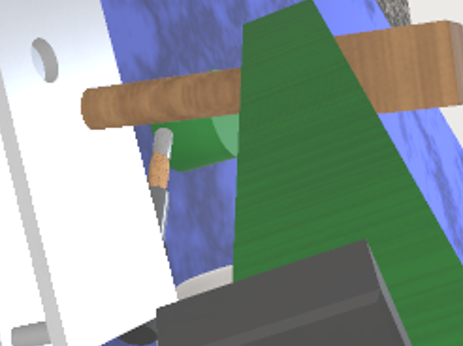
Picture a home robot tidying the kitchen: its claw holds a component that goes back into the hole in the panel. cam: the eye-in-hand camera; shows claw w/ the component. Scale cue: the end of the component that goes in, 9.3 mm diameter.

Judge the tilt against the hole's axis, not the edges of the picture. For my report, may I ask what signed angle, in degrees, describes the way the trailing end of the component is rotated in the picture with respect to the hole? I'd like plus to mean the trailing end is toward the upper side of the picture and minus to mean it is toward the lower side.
-9°

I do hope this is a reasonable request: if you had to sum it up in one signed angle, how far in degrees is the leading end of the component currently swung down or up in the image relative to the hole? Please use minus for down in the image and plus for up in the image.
+9°

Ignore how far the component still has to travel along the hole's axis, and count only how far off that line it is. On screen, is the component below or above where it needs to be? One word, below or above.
below

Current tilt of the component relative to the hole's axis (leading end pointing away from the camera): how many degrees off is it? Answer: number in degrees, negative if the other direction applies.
2

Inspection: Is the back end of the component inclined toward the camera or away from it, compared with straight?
The back end is inclined 2° toward the camera.

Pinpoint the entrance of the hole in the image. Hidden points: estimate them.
[45, 60]

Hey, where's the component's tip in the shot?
[91, 109]

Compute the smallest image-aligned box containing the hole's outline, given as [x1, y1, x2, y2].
[31, 38, 58, 82]

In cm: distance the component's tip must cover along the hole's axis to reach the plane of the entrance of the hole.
0.8 cm

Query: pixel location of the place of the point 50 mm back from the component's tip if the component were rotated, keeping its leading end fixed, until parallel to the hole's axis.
[304, 41]

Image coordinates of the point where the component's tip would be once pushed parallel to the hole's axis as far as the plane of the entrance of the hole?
[61, 118]
